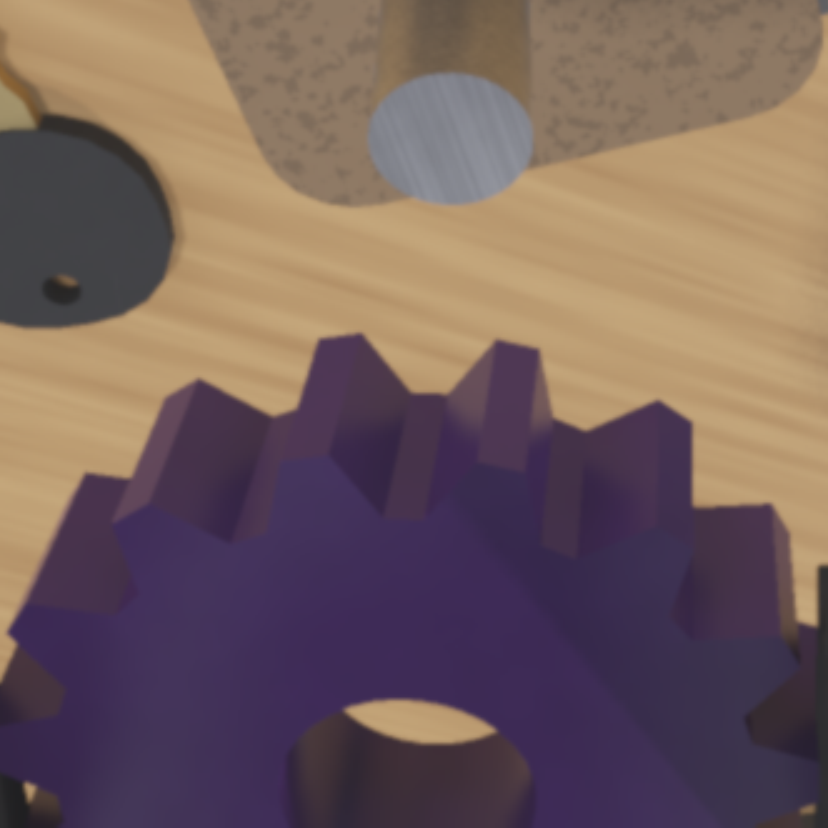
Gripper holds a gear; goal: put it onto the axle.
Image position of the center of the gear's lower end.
(431, 656)
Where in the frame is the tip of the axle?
(451, 140)
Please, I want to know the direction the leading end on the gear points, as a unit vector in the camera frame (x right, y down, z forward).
[0.00, -0.46, 0.89]
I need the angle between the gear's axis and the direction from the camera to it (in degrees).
43
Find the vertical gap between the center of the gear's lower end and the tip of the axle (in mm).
37
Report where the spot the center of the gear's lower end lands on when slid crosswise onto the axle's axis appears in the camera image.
(433, 656)
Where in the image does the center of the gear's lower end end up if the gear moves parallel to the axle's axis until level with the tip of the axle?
(449, 140)
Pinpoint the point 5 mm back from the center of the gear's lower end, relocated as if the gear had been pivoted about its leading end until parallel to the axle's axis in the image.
(427, 756)
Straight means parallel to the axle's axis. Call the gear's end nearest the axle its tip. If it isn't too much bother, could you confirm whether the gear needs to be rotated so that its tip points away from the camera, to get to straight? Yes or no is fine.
No
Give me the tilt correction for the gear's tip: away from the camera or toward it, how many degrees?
Toward the camera, 9°
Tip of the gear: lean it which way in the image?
Left
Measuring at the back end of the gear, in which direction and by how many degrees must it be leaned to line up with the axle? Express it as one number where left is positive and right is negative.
-5°
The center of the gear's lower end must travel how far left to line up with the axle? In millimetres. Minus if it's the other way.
0
